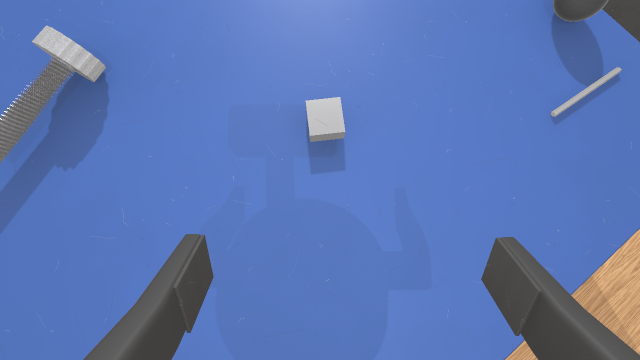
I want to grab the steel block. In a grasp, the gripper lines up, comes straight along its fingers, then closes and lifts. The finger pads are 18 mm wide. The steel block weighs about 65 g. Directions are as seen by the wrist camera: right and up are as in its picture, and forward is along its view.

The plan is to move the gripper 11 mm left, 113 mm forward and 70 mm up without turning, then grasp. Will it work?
Yes

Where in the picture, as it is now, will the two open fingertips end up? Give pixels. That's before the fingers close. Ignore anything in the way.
(252, 115) and (383, 116)

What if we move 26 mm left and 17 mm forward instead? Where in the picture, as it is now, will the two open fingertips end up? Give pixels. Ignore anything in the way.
(156, 245) and (395, 247)

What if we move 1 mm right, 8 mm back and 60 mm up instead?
(204, 63) and (505, 66)

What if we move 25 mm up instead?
(209, 178) and (487, 181)

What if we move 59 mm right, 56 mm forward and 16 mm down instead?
(364, 259) and (542, 261)
